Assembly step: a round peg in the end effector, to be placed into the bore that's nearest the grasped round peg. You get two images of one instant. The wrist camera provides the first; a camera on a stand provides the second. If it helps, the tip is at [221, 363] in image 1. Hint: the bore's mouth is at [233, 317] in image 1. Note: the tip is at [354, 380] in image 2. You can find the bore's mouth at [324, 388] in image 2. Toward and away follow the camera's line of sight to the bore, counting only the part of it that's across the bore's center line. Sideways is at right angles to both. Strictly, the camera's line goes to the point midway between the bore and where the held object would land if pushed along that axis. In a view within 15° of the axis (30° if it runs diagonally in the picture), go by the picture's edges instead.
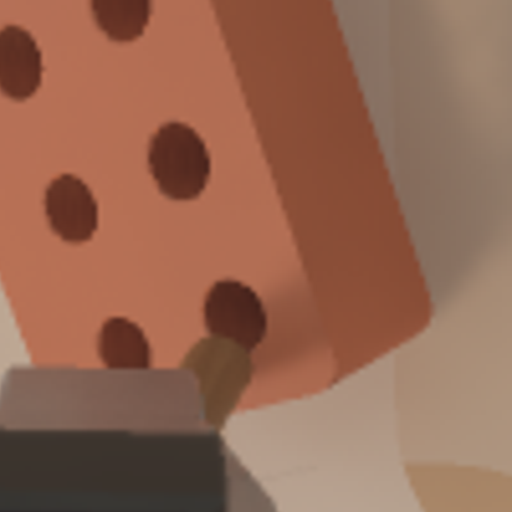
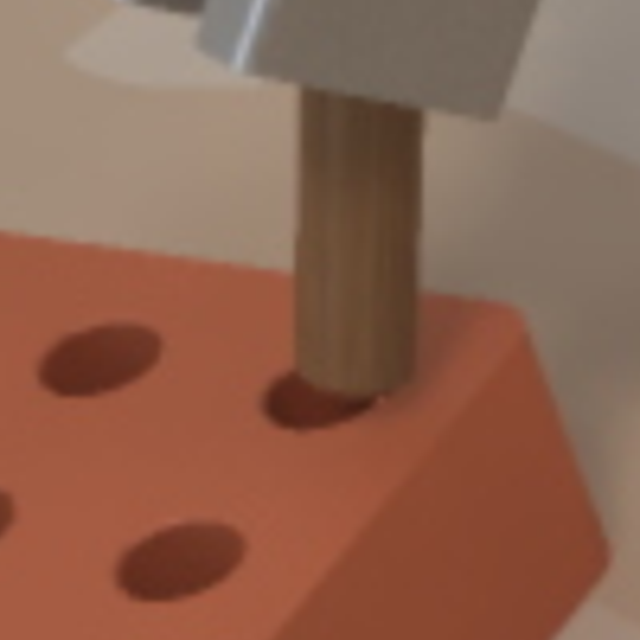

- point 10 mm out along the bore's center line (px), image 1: [180, 343]
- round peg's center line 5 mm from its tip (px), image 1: [209, 382]
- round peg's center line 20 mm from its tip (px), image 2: [361, 119]
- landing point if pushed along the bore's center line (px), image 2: [367, 411]
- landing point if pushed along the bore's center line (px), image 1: [235, 356]
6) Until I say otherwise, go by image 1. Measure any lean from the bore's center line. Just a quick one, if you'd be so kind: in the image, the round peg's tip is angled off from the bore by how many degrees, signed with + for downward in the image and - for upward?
-14°
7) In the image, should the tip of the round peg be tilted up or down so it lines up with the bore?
down
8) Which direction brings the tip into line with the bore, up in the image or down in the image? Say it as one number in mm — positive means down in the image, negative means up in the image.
-4.2
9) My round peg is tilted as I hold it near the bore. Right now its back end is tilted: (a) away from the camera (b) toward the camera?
b
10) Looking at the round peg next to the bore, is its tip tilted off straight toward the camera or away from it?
Its tip is tilted off away from the camera.
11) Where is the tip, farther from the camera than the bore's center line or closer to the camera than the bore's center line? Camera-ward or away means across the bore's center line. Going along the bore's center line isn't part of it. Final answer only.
farther
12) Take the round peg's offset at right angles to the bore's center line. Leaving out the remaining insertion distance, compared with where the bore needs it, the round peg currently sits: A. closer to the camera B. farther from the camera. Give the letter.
B
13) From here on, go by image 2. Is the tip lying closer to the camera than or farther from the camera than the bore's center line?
closer
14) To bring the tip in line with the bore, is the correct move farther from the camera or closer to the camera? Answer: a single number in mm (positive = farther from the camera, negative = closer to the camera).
4.3
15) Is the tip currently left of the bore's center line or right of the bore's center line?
right
